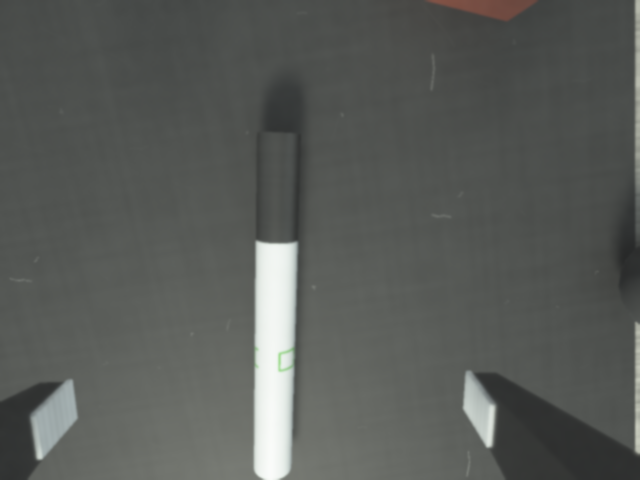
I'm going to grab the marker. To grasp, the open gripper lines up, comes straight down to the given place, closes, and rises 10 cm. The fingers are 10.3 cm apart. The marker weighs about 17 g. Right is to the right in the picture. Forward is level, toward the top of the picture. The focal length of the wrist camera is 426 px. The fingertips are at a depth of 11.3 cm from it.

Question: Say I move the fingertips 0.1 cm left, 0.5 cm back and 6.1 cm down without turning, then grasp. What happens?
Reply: It's held firmly, and lifts cleanly.

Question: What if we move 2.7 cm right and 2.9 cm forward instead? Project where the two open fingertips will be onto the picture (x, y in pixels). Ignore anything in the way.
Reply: [171, 291] and [575, 285]

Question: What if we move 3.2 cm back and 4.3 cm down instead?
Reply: [145, 412] and [418, 405]

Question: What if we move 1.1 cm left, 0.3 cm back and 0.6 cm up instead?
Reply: [19, 424] and [428, 414]
